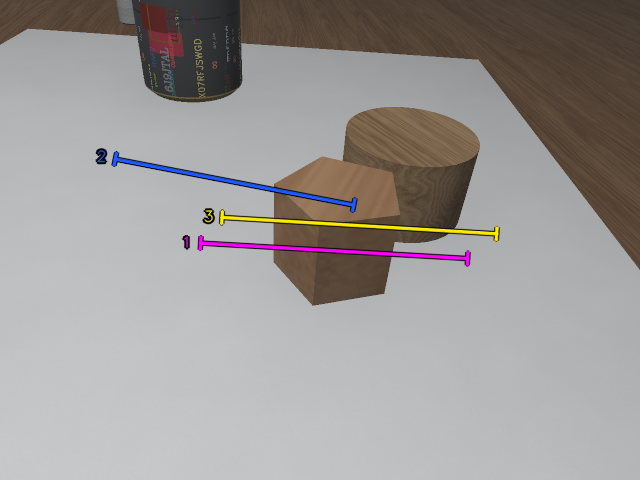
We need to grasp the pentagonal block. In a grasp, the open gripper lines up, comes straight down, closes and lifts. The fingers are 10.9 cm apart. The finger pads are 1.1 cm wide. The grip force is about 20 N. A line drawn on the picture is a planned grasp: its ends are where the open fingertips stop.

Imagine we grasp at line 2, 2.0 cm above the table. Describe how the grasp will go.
A finger hits the pentagonal block on the way in.
